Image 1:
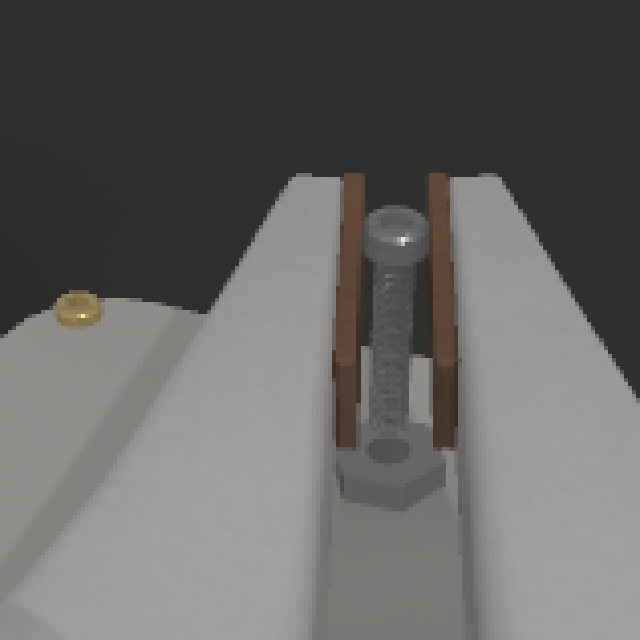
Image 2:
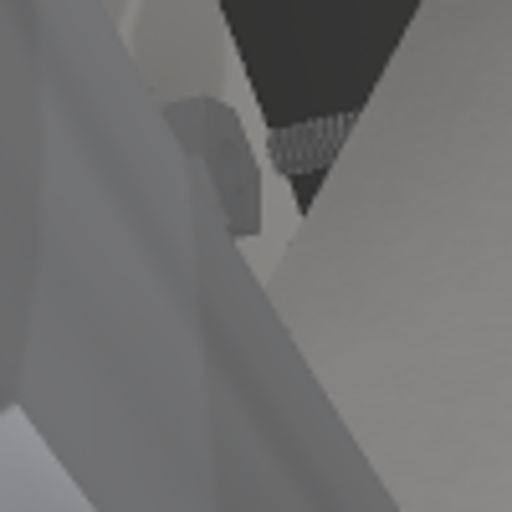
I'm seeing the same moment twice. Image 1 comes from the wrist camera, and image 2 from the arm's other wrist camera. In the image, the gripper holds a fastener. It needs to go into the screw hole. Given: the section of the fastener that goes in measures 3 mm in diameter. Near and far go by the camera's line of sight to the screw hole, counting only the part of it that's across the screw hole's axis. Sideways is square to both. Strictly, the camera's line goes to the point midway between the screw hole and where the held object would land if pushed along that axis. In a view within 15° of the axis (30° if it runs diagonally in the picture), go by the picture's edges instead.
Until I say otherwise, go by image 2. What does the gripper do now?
It's lined up and straight, so push it straight in.
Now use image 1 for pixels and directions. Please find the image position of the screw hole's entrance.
[388, 450]
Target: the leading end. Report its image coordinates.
[388, 424]
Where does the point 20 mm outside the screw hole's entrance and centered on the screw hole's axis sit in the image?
[387, 242]
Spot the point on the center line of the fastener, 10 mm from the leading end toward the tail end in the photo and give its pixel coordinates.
[392, 323]
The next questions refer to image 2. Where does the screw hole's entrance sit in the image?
[233, 164]
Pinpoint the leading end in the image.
[276, 153]
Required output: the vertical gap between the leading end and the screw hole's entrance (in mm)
2.7
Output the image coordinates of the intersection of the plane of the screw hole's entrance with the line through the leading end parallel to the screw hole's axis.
[232, 164]
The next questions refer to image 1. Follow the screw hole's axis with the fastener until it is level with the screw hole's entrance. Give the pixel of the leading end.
[388, 449]
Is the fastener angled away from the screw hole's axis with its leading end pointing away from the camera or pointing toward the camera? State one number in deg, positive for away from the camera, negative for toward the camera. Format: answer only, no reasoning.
-0.1
